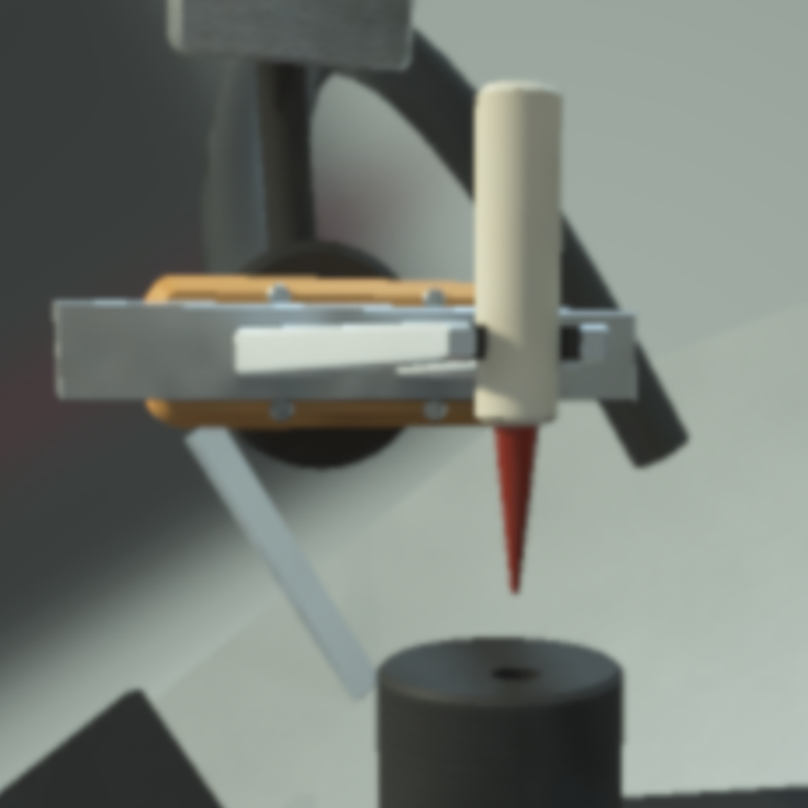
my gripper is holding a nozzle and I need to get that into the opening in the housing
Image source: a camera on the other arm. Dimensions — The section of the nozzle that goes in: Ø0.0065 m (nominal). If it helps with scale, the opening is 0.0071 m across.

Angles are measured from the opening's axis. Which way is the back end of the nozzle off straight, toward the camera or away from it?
Away from the camera, by 3°.
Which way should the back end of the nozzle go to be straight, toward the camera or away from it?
Toward the camera, by 3°.
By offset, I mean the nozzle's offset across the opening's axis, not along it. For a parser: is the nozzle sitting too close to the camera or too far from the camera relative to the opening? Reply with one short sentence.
It is too far from the camera.
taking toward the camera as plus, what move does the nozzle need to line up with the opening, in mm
+3.4 mm
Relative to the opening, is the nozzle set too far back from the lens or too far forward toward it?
Too far back from the lens, 3.4 mm.
